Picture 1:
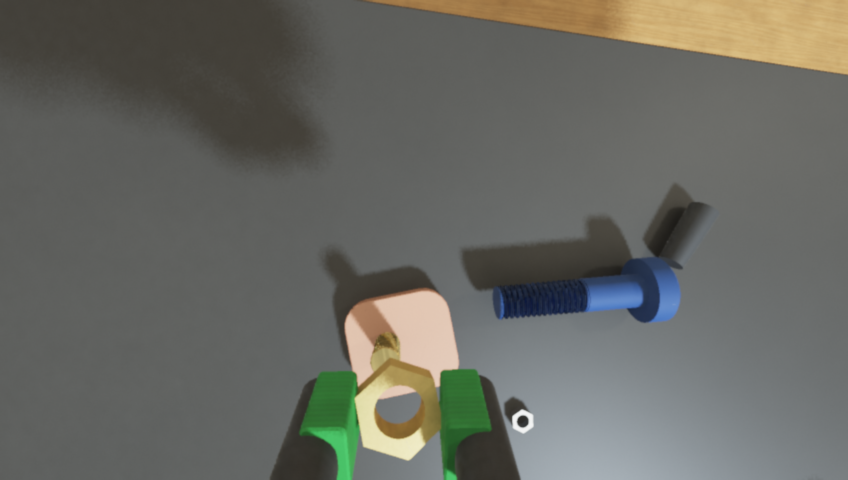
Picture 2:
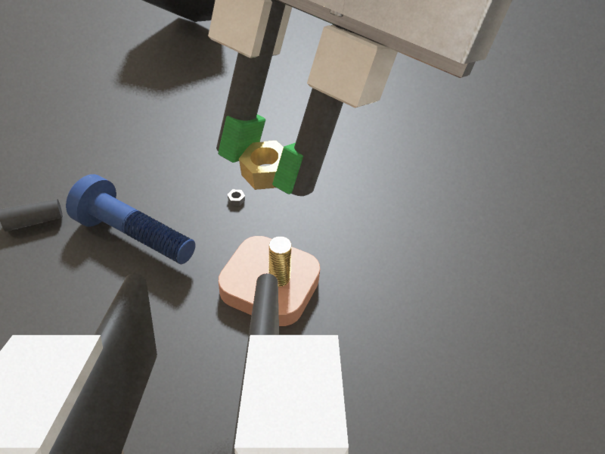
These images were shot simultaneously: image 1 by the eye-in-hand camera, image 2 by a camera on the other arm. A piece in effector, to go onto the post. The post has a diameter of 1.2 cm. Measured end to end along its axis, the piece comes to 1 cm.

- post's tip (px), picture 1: [385, 362]
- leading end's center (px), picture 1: [398, 399]
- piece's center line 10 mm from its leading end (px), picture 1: [399, 412]
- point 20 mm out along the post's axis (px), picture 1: [383, 379]
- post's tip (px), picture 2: [280, 244]
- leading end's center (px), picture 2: [266, 173]
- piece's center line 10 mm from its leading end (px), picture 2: [264, 156]
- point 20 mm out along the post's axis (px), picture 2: [281, 217]
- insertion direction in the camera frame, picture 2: [-0.05, 0.67, 0.74]
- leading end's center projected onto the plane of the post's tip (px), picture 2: [266, 245]
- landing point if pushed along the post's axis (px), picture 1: [398, 350]

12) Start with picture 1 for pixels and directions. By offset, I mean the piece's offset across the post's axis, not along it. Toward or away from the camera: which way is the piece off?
Toward the camera

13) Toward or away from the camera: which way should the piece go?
Away from the camera

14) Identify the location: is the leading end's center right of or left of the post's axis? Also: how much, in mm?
right, 4.8 mm

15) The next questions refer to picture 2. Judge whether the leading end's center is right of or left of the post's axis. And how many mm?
left, 6.9 mm

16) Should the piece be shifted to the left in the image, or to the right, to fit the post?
It should be shifted to the right.
